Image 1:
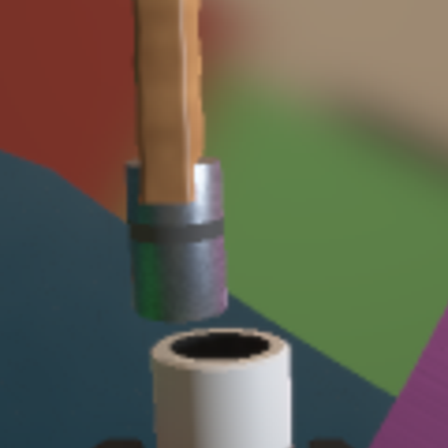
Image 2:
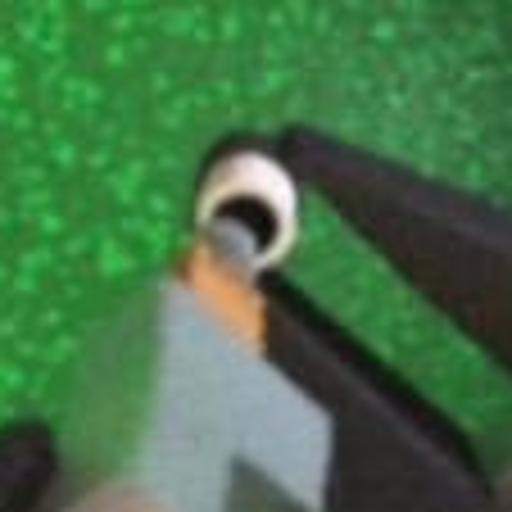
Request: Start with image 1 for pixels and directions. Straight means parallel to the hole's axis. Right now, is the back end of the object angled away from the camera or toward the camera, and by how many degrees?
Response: Toward the camera, 1.9 degrees
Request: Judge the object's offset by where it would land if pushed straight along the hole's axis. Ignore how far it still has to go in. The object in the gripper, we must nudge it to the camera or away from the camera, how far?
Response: To the camera, 1.0 mm.
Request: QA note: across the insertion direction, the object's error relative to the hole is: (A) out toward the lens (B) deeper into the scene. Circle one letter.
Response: B
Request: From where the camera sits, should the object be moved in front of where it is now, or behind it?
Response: in front
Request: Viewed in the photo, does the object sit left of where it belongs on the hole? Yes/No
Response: Yes
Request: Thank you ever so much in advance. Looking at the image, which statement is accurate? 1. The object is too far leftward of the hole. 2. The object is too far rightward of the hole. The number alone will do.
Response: 1
